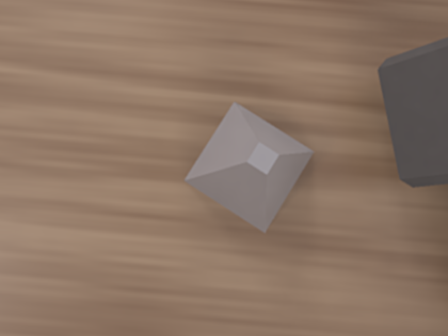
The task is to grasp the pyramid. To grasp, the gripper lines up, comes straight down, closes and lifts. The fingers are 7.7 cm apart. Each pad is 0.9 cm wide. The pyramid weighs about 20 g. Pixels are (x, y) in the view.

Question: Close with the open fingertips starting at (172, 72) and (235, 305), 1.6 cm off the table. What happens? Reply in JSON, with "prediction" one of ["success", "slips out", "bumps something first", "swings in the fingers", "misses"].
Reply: {"prediction": "slips out"}
